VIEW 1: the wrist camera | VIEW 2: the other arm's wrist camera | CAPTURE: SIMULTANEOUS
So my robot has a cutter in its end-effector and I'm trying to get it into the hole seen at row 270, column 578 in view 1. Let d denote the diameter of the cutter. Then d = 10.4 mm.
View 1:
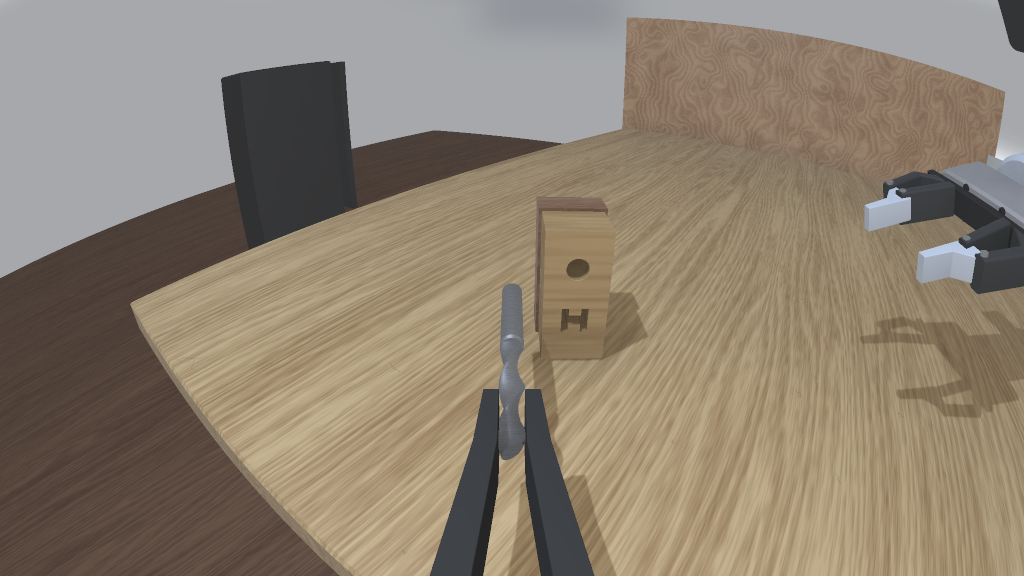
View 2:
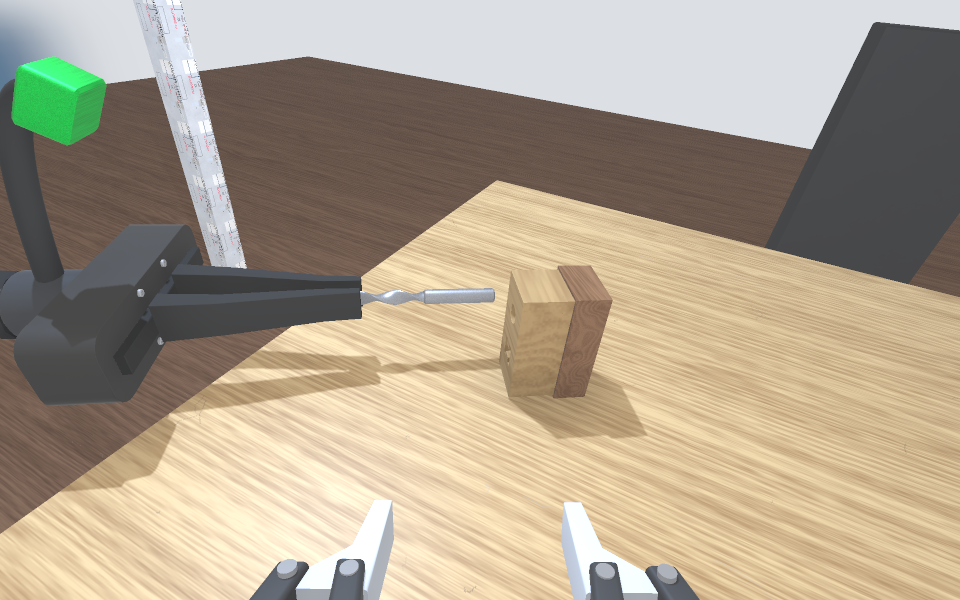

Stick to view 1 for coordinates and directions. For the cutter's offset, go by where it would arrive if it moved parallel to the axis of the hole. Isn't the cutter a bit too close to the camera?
No
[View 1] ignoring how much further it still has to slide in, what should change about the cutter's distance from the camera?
make it closer
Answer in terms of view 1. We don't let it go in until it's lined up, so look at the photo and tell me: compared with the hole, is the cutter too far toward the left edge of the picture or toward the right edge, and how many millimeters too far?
Toward the left edge, 36 mm
